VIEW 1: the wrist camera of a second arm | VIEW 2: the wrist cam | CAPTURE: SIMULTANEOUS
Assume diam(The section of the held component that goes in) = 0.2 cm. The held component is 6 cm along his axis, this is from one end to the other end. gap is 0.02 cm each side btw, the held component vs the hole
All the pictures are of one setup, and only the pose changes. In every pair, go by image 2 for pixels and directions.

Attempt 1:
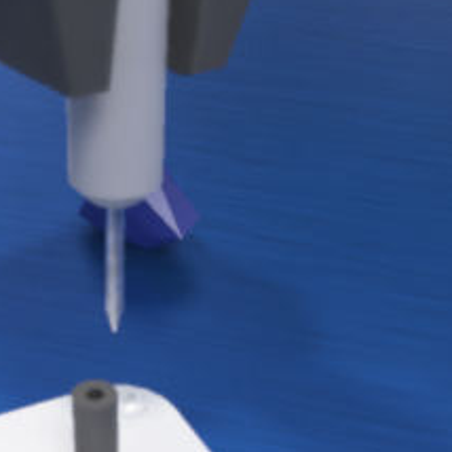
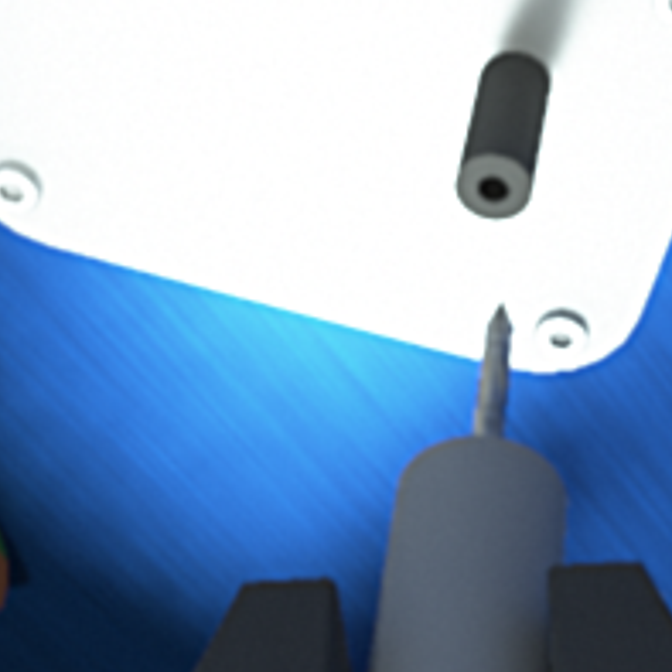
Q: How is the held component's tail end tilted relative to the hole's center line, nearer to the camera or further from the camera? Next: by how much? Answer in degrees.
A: Nearer, 2°

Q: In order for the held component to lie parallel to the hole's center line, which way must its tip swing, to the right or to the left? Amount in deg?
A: Right, 3°

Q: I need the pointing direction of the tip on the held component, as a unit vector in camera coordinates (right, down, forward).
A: [0.07, -0.66, 0.75]

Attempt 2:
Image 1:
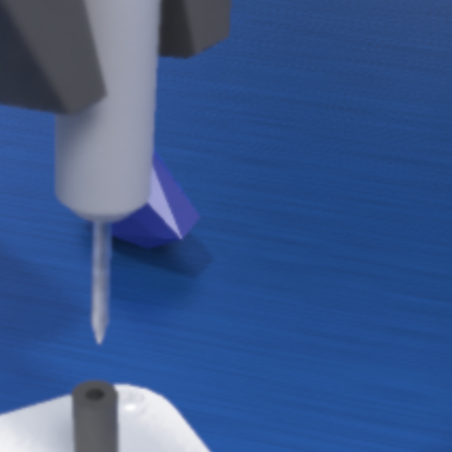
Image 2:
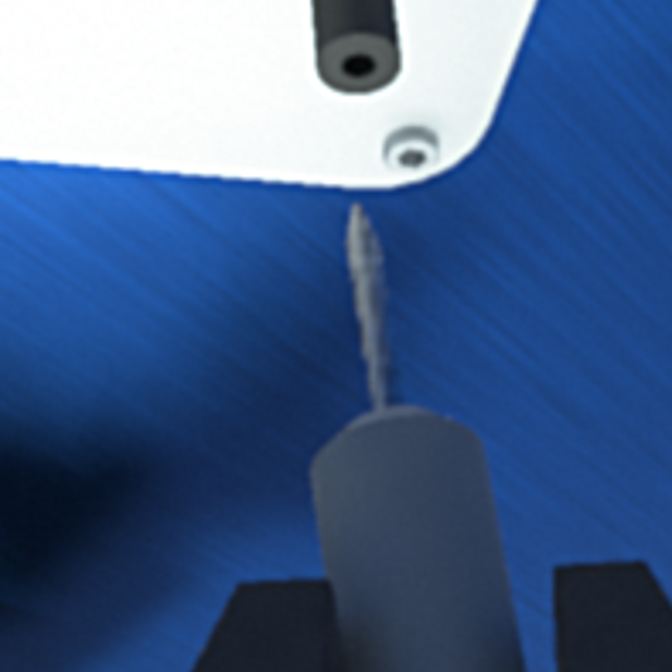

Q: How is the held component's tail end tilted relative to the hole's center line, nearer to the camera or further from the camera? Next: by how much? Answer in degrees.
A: 0°

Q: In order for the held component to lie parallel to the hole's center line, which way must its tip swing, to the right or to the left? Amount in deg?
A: Right, 3°

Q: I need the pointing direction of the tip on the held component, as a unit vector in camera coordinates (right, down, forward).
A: [-0.16, -0.83, 0.53]

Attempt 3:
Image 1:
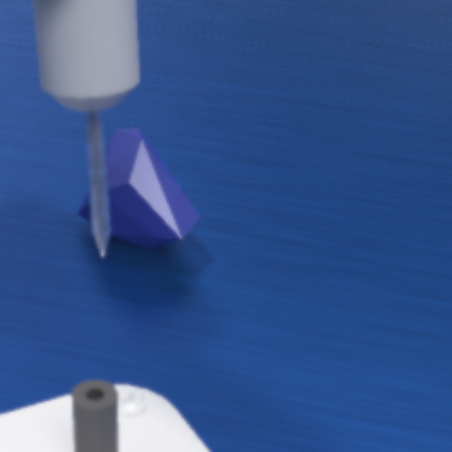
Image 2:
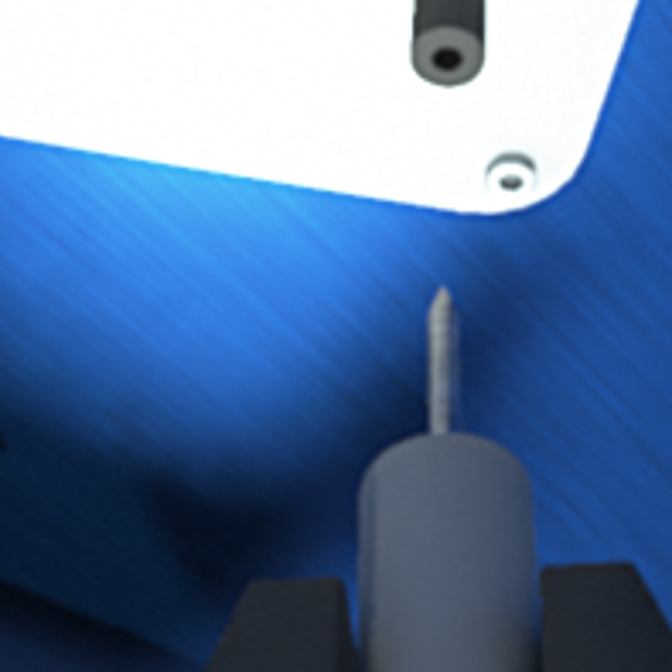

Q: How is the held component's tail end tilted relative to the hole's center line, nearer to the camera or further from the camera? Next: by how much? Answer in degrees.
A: Nearer, 8°

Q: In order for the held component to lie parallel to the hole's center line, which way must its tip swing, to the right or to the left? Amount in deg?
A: Right, 2°

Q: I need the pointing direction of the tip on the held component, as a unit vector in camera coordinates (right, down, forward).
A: [-0.02, -0.68, 0.74]

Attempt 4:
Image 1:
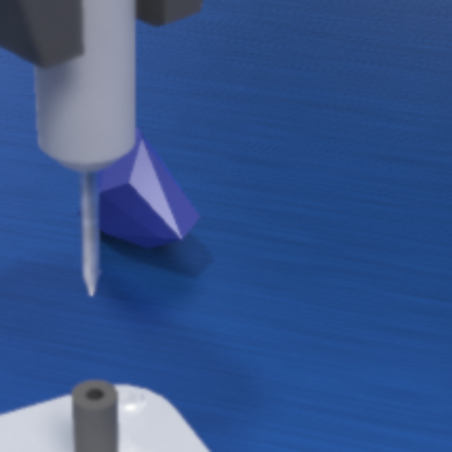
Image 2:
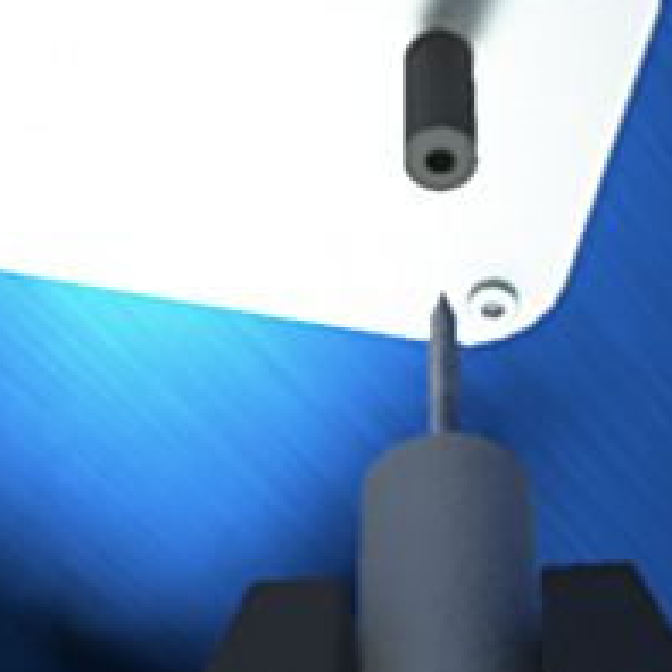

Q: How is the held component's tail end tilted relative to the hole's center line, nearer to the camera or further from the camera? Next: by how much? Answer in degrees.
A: 0°

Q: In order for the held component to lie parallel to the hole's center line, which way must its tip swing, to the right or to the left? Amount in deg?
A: 0°

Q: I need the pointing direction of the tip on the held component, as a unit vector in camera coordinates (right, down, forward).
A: [-0.02, -0.68, 0.74]

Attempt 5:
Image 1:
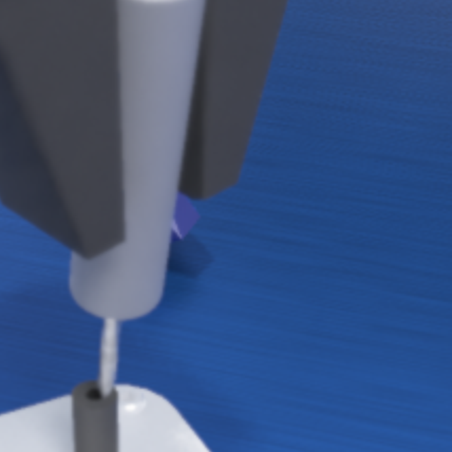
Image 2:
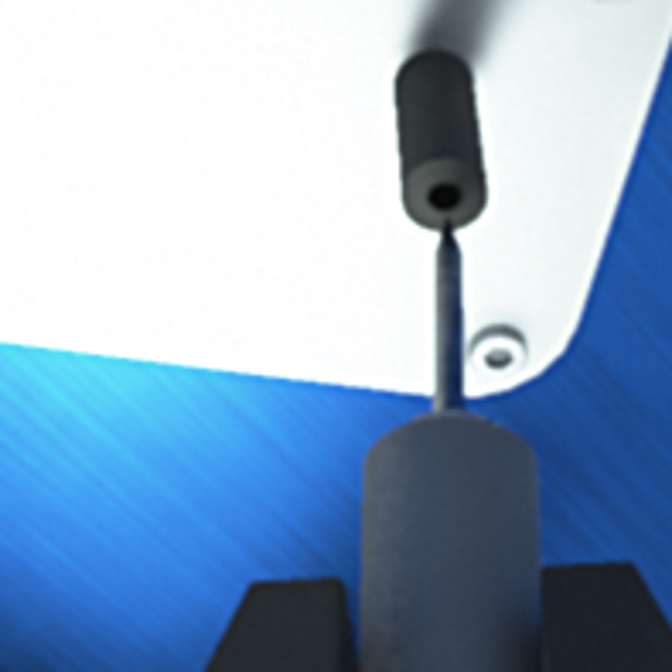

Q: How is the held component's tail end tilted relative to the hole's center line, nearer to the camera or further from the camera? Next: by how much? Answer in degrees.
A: Further, 12°

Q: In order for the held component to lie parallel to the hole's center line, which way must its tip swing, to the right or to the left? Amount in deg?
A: Left, 4°

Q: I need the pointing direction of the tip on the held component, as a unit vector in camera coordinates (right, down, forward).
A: [-0.02, -0.81, 0.59]

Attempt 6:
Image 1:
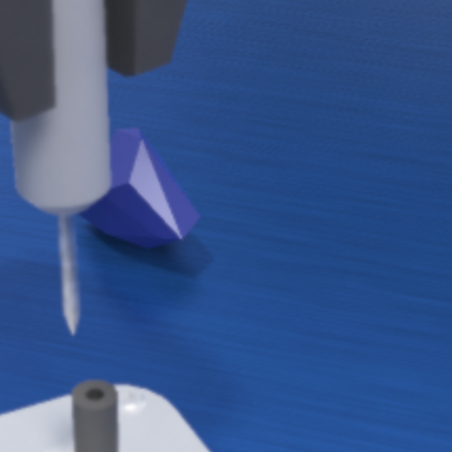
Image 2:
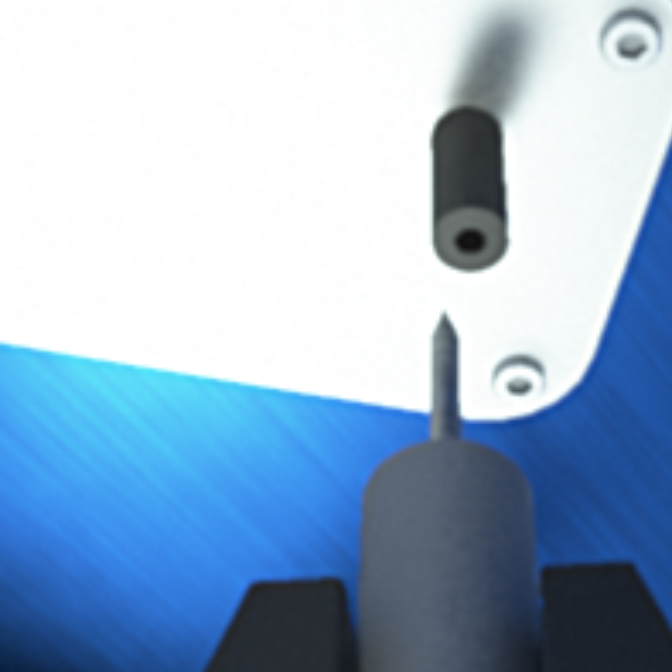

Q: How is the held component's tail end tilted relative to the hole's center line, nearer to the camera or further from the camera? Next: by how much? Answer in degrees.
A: Nearer, 2°

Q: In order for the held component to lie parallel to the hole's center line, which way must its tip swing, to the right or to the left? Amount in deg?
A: 0°

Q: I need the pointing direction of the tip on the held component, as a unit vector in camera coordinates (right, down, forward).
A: [-0.02, -0.64, 0.77]
